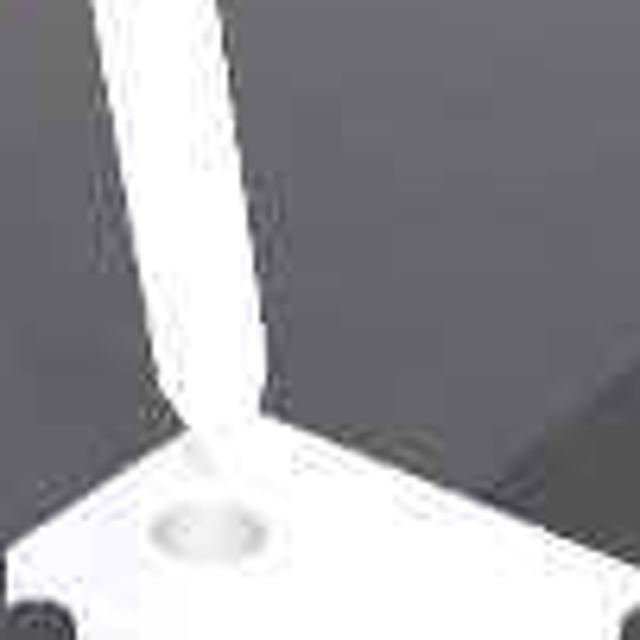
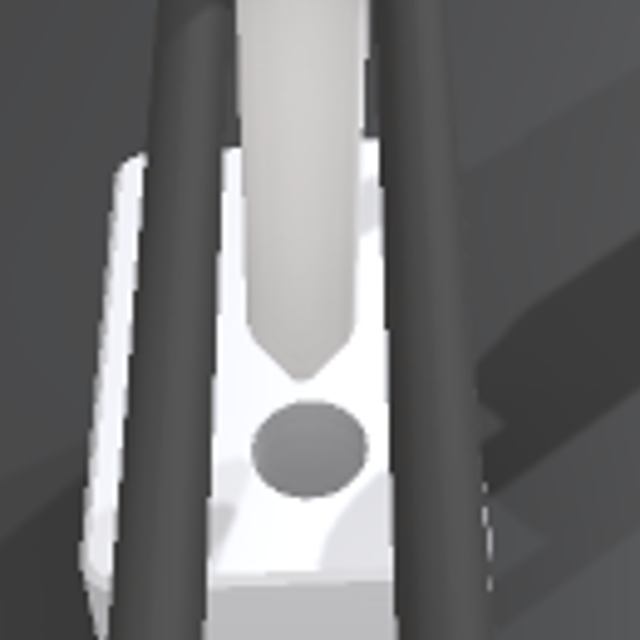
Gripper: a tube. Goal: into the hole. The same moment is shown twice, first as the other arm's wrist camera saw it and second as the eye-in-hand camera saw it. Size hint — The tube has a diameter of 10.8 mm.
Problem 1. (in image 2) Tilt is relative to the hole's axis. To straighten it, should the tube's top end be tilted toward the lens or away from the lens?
Away from the lens, 8 degrees.
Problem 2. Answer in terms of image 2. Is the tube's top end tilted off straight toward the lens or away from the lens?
Toward the lens, 8 degrees.
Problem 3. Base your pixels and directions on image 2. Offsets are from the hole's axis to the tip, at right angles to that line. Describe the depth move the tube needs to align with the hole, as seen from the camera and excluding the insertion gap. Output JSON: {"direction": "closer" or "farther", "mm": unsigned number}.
{"direction": "closer", "mm": 2.0}
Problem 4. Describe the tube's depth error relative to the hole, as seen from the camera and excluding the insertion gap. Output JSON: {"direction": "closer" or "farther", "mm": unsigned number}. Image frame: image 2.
{"direction": "farther", "mm": 2.0}
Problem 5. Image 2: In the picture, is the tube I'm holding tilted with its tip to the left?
Yes
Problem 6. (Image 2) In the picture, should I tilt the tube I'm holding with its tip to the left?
No
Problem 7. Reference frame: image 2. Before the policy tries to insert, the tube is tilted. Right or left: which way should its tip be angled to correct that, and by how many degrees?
Right, 4 degrees
